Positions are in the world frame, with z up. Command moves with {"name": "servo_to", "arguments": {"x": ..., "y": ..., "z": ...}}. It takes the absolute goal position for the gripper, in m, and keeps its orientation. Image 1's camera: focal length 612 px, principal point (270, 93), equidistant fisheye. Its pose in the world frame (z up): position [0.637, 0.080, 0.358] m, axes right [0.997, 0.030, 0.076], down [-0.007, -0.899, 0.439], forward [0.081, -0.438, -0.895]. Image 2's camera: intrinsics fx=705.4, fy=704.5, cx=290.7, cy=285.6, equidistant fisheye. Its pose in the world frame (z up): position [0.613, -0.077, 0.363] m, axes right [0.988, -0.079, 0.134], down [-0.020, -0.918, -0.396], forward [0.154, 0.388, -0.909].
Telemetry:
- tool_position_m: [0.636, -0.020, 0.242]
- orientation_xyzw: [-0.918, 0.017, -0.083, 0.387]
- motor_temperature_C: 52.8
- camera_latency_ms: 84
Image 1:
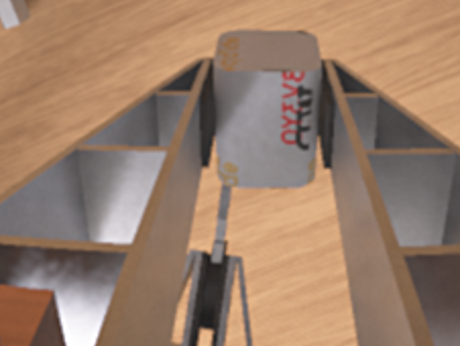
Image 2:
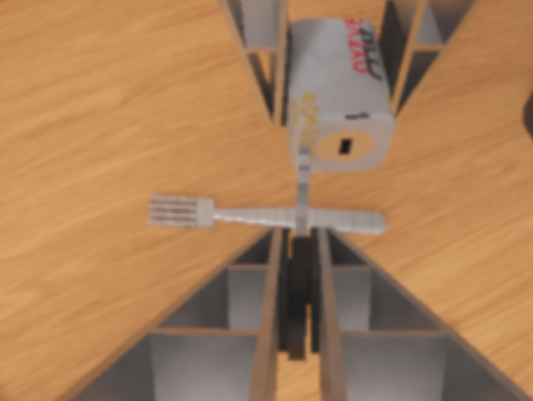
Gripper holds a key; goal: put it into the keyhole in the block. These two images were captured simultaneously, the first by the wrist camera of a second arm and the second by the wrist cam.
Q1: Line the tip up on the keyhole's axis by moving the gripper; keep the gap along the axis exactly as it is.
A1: {"name": "servo_to", "arguments": {"x": 0.646, "y": -0.020, "z": 0.238}}
